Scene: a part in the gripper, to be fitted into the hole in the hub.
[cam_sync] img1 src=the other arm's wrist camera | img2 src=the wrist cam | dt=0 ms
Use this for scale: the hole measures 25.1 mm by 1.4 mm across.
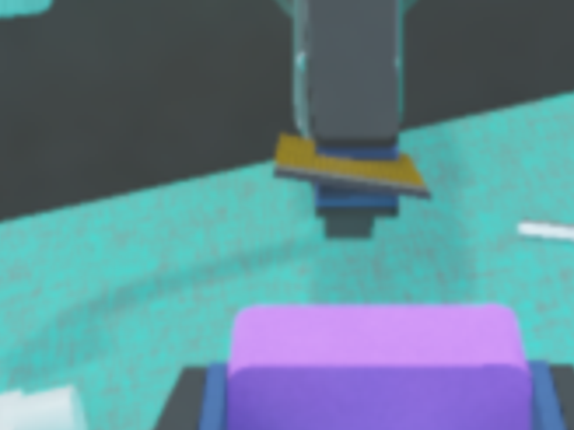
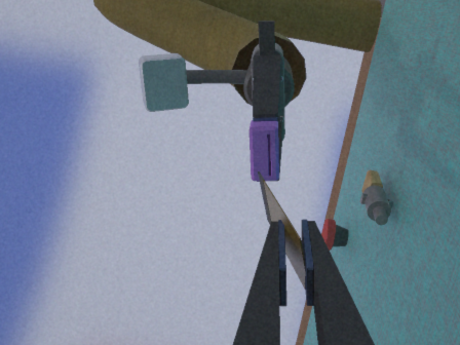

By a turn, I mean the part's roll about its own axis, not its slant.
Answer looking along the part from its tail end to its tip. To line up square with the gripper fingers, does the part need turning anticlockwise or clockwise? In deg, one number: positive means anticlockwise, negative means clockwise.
-9
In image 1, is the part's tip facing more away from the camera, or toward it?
toward
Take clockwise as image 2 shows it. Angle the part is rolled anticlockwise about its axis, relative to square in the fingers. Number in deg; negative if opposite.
9
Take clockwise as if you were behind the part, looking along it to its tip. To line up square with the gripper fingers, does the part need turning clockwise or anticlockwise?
clockwise
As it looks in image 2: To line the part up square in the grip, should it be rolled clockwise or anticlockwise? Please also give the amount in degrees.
9 deg clockwise
